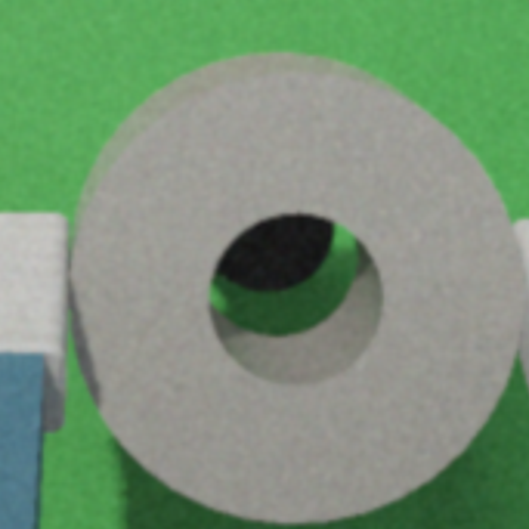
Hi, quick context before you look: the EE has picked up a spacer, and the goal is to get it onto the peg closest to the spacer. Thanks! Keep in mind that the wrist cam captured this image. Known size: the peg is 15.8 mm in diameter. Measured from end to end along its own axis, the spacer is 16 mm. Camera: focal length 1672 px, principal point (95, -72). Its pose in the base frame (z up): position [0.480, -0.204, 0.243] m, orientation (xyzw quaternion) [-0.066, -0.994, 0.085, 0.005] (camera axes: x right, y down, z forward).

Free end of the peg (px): (266, 221)
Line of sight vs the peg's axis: 6 deg

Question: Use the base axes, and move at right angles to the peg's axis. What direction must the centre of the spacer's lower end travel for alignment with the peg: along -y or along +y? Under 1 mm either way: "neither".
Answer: -y

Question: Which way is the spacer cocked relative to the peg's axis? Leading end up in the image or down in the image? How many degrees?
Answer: 12 deg up

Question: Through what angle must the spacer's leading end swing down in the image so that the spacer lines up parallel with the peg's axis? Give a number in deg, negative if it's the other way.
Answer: 12

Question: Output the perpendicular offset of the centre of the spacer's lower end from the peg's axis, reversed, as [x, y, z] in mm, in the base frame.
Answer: [-0.5, -3.8, 0.0]

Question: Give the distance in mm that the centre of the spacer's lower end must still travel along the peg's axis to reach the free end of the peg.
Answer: Unclear when looking along the axis: probably 0 to 20 mm. A side view would settle it.
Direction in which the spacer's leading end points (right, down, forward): [0.00, -0.05, 1.00]

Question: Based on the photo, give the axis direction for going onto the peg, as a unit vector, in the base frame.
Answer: [0.00, 0.00, -1.00]

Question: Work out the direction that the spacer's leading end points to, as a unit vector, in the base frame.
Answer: [-0.03, -0.21, -0.98]
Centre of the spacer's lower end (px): (277, 258)

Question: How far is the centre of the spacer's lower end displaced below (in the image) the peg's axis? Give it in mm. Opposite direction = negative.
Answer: 4

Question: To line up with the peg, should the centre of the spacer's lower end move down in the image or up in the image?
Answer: Up
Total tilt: 12 deg
